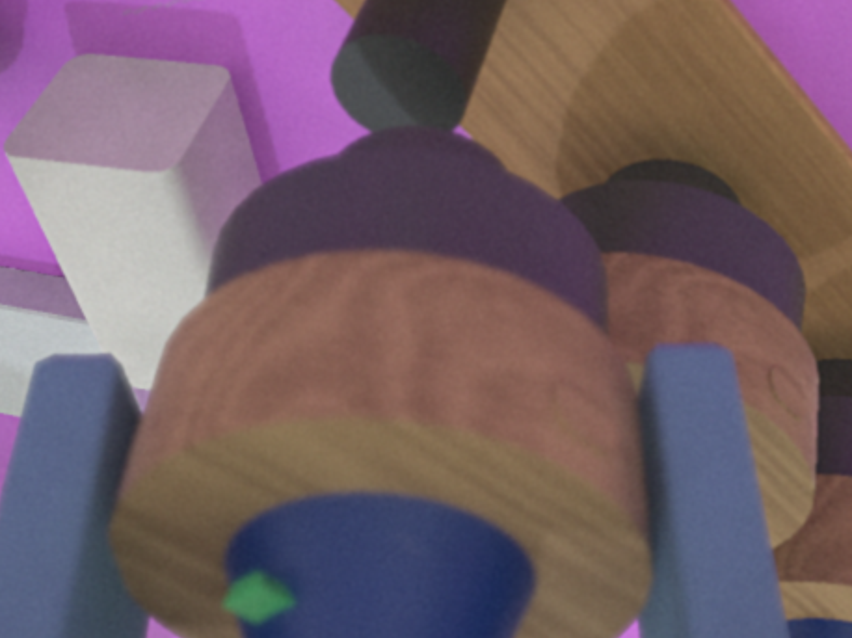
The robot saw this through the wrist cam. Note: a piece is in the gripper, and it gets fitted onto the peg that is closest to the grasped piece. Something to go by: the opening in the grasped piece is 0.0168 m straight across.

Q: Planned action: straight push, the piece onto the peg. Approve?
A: Not yet. Swing the piece's back end 10° left and 6° to the far side, pivoting on its leading end. Shift the piece 6.9 mm left and 1.2 mm to the near side. Then guide it straight on.
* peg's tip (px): [397, 91]
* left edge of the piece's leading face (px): [325, 172]
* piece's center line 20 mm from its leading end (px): [404, 341]
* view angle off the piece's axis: 44°

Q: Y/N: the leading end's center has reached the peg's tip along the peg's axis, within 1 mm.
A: no
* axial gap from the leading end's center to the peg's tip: 12.9 mm
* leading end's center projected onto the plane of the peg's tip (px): [449, 120]
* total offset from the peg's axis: 7.0 mm
